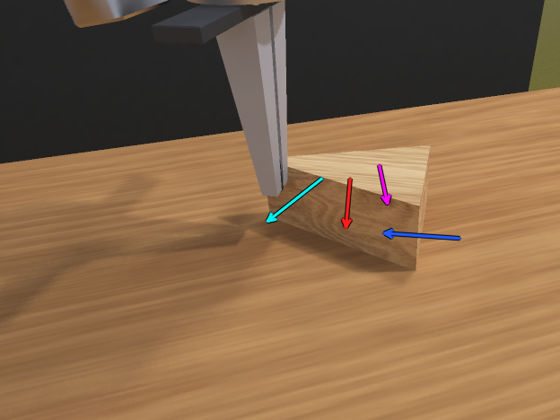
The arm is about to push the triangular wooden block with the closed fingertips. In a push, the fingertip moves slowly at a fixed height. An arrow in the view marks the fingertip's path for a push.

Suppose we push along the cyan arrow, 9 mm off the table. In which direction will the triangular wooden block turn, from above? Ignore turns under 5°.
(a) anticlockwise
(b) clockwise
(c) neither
a
